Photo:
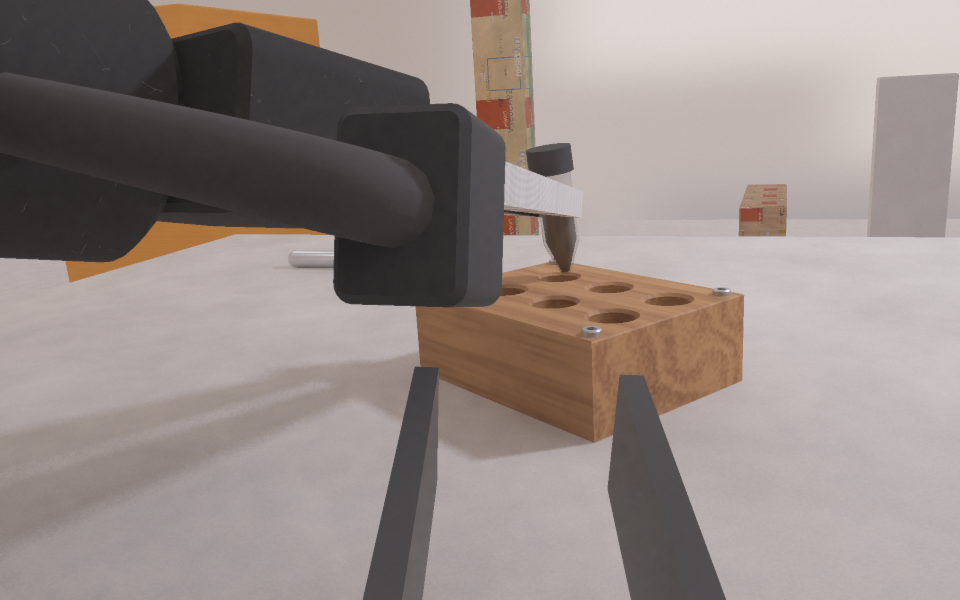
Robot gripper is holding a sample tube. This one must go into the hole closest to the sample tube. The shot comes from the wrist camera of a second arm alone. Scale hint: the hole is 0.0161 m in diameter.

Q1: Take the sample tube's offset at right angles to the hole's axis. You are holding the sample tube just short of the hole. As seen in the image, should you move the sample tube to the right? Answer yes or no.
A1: No
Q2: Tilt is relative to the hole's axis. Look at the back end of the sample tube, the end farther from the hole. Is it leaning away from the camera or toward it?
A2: Toward it
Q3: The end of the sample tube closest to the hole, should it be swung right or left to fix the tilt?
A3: It should be swung left.
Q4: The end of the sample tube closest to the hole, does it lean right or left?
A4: It leans right.
